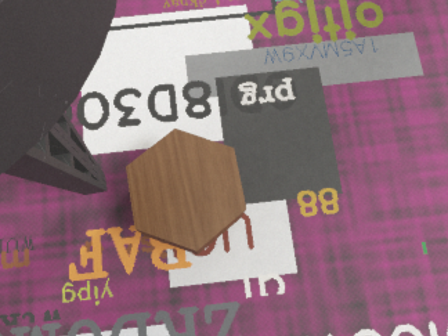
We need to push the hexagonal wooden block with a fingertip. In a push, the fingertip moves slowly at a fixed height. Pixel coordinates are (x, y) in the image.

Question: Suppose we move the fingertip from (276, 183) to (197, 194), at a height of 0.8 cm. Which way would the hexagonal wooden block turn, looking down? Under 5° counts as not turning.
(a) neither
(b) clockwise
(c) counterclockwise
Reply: a
